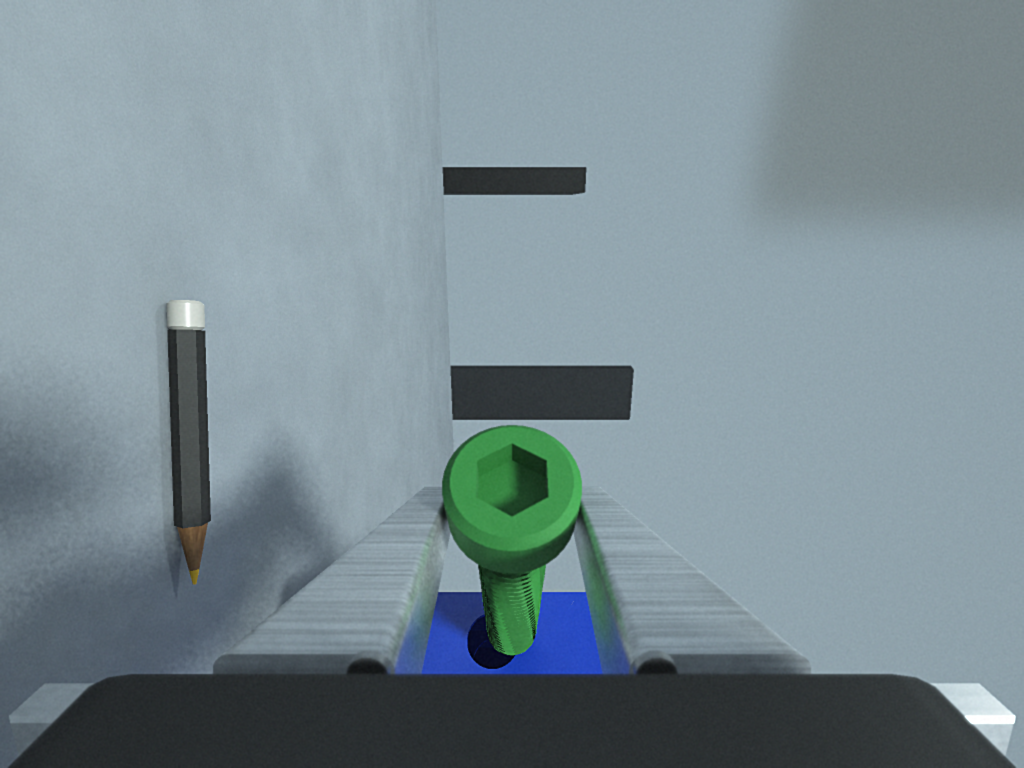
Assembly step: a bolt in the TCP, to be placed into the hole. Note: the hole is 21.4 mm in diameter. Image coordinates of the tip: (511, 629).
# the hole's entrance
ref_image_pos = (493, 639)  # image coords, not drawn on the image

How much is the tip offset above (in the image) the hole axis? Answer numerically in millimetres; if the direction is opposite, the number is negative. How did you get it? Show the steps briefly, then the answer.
Tip at (511, 629), hole at (493, 639)
Gap along the axis ≈ 7.9 mm
Pushed straight in, it lands at (511, 634)
Its miss has a component of 5.4 px up in the image
Scale that way ≈ 2.64 px/mm
Offset = 5.4 / 2.64 = 2.0 mm
So: 2.0
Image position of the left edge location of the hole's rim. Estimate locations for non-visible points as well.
(466, 639)
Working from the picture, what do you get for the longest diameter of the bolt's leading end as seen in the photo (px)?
48 px
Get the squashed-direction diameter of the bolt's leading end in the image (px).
45 px
